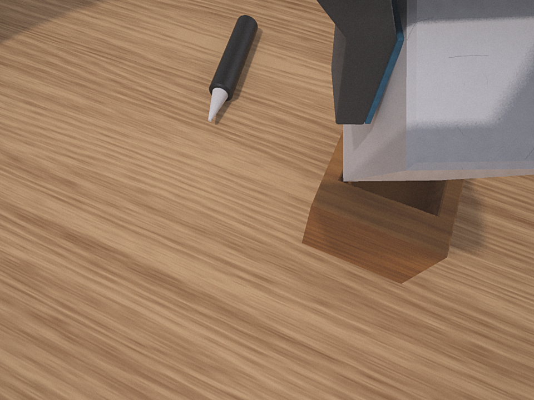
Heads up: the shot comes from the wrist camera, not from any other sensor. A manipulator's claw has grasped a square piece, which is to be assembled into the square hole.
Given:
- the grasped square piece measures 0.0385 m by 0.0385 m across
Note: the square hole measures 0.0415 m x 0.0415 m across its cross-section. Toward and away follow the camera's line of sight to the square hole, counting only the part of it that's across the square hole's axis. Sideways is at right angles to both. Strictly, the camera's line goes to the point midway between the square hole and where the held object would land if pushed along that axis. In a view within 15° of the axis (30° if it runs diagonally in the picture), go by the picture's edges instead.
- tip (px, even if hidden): [390, 134]
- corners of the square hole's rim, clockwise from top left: [367, 109], [457, 137], [437, 215], [339, 179]
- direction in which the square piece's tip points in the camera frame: [0.10, -0.04, 0.99]
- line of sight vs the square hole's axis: 38°
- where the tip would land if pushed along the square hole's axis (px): [382, 149]
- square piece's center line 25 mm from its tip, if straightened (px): [412, 91]
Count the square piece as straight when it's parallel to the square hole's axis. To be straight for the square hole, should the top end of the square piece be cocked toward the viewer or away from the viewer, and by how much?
Away from the viewer, 26°
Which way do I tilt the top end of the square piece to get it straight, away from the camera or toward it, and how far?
Away from the camera, 26 degrees
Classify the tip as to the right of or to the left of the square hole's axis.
left
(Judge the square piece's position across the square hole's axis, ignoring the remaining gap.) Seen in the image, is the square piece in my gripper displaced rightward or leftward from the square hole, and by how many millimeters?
Leftward, 8.5 mm
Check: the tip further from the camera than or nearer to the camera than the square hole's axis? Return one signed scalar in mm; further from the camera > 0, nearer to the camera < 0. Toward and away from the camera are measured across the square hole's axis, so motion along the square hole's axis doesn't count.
0.1
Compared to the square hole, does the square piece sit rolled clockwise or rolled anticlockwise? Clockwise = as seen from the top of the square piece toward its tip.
anticlockwise
